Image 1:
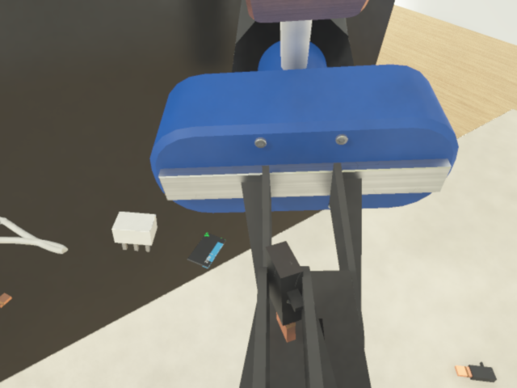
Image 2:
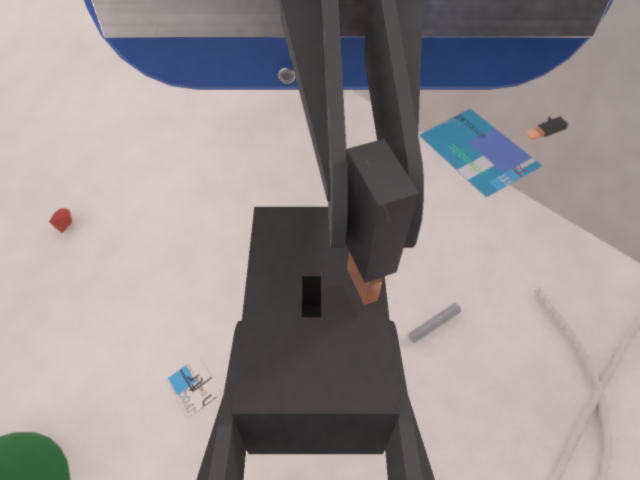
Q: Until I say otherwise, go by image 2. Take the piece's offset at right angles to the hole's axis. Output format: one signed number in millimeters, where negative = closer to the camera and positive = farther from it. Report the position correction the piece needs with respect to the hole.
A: -1.2
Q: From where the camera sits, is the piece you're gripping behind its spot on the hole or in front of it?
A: Behind
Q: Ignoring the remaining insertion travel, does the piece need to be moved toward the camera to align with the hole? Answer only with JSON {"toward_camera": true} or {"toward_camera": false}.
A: {"toward_camera": true}
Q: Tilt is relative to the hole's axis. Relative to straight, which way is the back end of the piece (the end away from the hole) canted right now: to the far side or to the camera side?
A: Camera side
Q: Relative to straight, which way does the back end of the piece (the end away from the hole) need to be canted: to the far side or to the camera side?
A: Far side
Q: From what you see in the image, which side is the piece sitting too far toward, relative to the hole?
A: The right
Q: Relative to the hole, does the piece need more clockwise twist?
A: Yes.
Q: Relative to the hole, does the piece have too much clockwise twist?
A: No.
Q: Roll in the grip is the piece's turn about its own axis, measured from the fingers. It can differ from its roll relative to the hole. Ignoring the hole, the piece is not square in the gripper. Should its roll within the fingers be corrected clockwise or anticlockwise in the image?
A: Clockwise
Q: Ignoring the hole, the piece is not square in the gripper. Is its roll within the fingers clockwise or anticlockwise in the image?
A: Anticlockwise
